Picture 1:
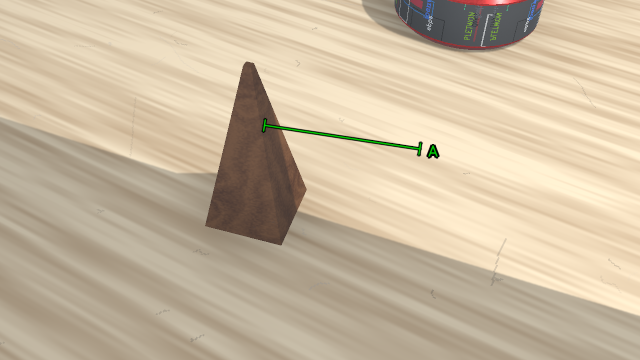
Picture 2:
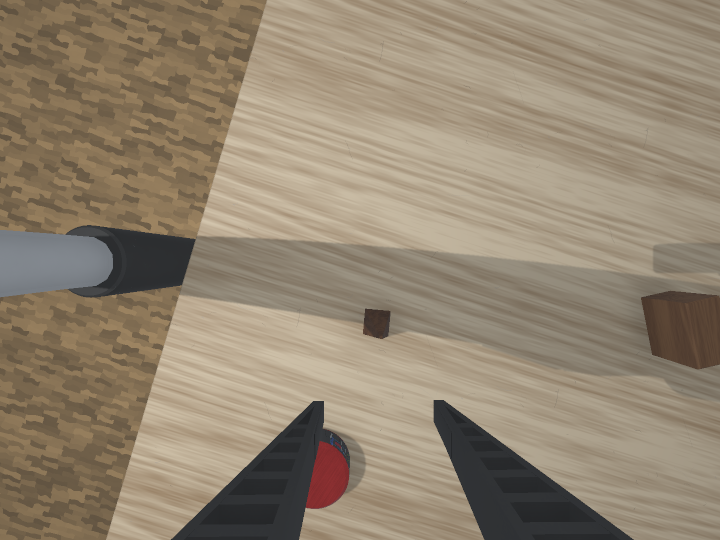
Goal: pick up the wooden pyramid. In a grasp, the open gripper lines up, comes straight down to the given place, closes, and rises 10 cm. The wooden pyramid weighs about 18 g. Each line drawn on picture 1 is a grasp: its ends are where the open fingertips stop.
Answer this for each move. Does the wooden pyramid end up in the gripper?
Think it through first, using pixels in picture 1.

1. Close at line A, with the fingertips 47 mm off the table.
Open fingertips: (264, 125) and (419, 148)
Way in: a finger hits the wooden pyramid at (253, 63).
Answer: No.
